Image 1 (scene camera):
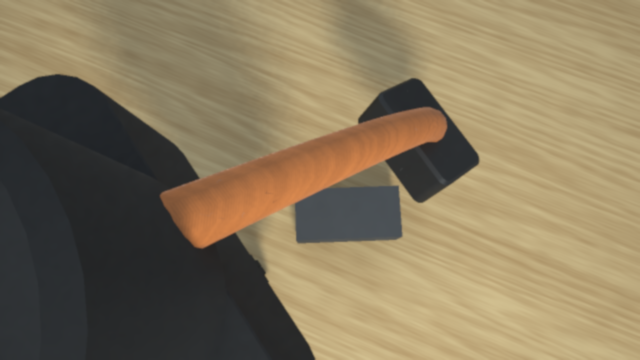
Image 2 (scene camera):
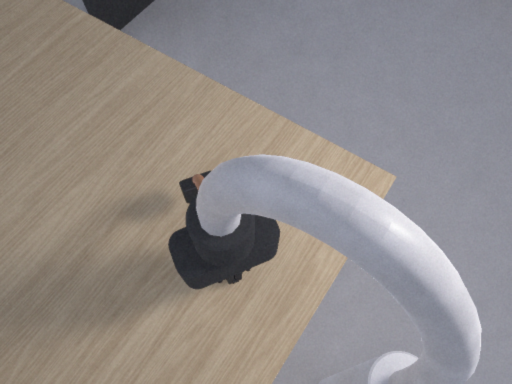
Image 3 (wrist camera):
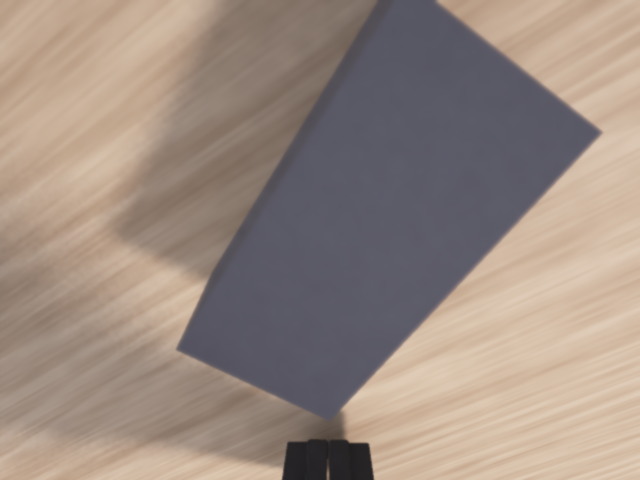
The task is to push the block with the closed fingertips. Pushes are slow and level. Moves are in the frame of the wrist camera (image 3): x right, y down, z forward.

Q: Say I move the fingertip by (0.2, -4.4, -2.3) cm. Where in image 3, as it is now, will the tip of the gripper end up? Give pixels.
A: (341, 319)

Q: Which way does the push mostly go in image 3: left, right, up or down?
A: up

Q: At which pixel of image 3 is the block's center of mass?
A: (354, 221)

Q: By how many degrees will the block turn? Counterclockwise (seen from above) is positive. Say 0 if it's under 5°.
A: 0

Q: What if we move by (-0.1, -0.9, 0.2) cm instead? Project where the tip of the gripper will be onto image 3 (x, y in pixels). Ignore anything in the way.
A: (324, 433)
